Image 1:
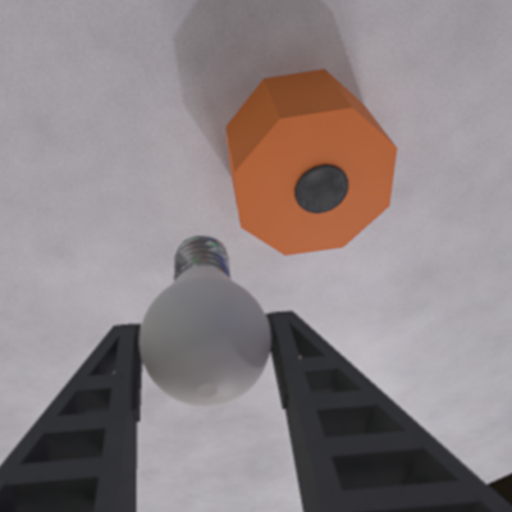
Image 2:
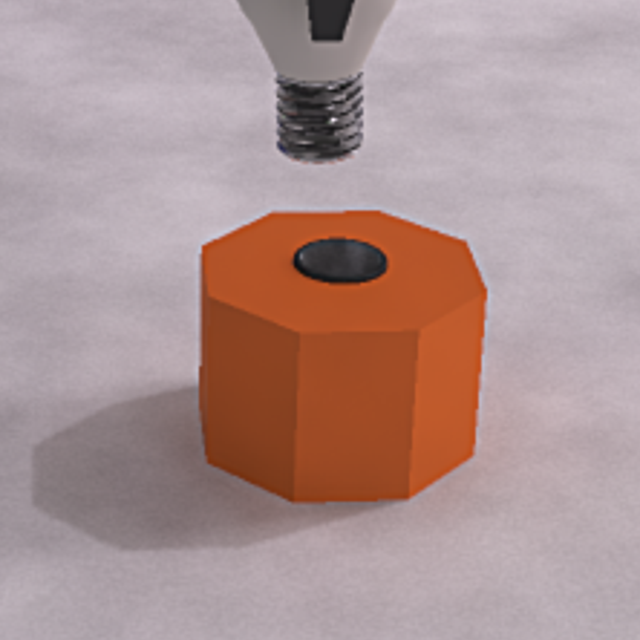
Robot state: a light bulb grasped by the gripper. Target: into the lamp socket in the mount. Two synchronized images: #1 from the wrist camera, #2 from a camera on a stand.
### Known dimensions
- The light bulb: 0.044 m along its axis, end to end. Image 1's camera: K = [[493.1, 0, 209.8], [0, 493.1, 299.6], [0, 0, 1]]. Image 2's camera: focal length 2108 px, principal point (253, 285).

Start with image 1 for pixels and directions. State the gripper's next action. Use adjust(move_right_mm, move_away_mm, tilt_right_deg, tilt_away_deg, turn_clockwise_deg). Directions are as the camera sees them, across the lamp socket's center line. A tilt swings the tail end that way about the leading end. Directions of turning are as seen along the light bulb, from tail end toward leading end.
adjust(37.4, 16.2, 0, 3, 0)
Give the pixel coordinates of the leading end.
(201, 257)
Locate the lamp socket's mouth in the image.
(322, 191)
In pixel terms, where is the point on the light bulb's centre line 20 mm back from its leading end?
(203, 307)
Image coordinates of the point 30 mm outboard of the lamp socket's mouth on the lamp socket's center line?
(346, 246)
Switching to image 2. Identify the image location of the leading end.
(320, 147)
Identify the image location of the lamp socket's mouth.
(340, 257)
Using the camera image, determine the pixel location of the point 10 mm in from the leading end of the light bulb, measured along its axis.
(319, 89)
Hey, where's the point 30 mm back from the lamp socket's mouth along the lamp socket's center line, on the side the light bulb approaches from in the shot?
(347, 105)
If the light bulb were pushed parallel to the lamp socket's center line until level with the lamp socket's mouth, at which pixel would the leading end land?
(311, 360)
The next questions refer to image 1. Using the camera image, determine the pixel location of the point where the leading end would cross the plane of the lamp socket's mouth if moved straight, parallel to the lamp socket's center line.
(195, 181)
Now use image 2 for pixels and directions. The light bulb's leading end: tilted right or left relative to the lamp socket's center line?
Right
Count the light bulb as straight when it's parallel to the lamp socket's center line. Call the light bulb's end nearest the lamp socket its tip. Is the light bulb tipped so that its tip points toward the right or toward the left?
Its tip points toward the right.
